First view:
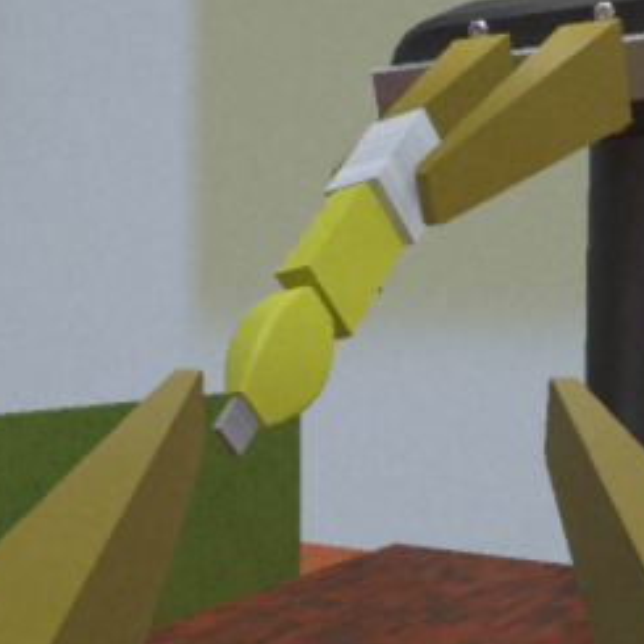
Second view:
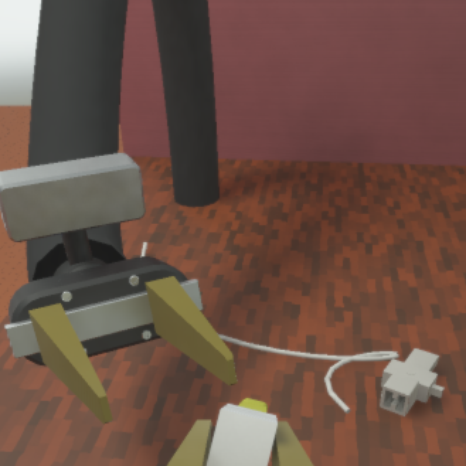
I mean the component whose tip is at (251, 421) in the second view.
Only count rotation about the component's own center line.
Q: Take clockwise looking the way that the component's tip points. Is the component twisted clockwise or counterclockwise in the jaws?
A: clockwise
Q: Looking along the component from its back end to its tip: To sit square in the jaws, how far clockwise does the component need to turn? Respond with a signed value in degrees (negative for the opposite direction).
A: -12.8
